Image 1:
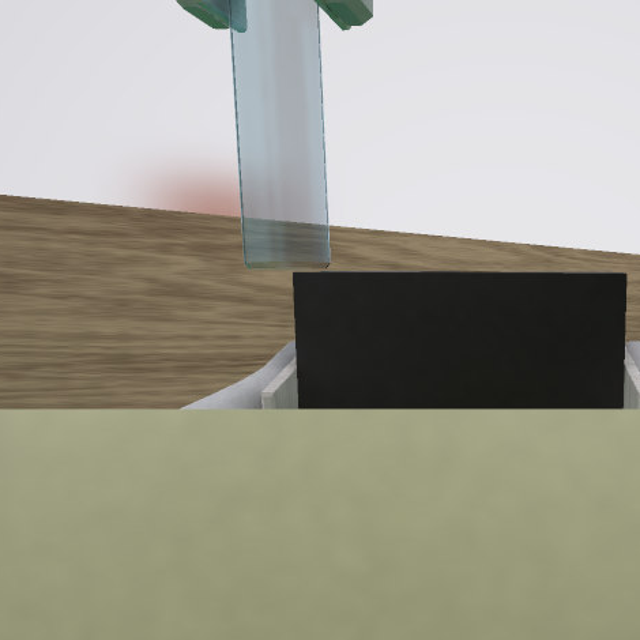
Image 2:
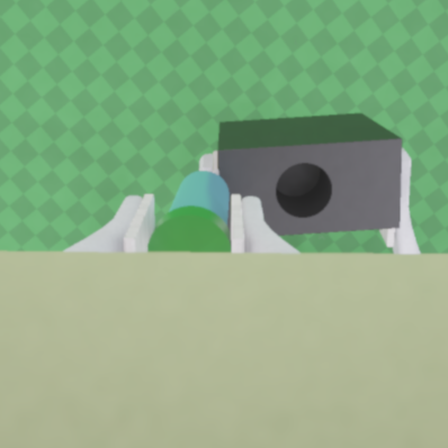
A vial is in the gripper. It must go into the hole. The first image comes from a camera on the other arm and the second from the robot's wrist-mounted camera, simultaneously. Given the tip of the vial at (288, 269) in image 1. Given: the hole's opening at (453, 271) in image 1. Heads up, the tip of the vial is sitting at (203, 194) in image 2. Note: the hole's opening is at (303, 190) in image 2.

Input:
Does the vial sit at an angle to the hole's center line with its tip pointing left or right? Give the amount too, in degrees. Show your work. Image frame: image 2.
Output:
Tip at (203, 194)
50 mm back along its center line: (191, 245)
If it were straight, that would be at (196, 252)
The difference has a component of 4.6 px left
At about 4.67 px/mm, that's 4.6 / 4.67 = 1.0 mm
Its tail end leans asin(1.0 / 50) = 1° that way, so its tip points right
So: right, 1 degree
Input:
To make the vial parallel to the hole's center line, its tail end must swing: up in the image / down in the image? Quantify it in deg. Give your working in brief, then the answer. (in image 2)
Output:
Tip at (203, 194)
50 mm back along its center line: (191, 245)
If it were straight, that would be at (196, 252)
The difference has a component of 6.8 px up in the image
At about 4.39 px/mm, that's 6.8 / 4.39 = 1.5 mm
Its tail end leans asin(1.5 / 50) = 2° that way, so its tip points down in the image
So: down, 2 degrees
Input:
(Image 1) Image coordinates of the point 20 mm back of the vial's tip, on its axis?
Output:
(281, 150)
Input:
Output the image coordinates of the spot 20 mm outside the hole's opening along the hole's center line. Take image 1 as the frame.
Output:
(452, 151)
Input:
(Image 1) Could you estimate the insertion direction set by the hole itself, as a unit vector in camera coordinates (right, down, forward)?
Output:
[0.00, 0.99, 0.17]
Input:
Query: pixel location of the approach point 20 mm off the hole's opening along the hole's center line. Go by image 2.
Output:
(312, 209)
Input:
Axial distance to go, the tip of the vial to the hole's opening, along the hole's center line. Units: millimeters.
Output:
0.4 mm
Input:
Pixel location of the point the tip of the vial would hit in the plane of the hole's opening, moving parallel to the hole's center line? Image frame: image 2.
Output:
(203, 194)
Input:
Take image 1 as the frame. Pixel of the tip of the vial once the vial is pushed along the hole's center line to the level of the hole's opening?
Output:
(288, 271)
